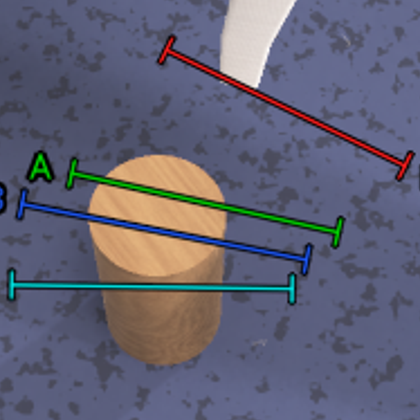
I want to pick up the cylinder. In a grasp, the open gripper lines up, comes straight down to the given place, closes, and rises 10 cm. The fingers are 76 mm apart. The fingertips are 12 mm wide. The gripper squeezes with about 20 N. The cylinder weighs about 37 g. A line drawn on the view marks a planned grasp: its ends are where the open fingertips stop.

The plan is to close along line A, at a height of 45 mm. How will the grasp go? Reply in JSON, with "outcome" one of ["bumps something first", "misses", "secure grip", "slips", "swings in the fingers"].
{"outcome": "slips"}
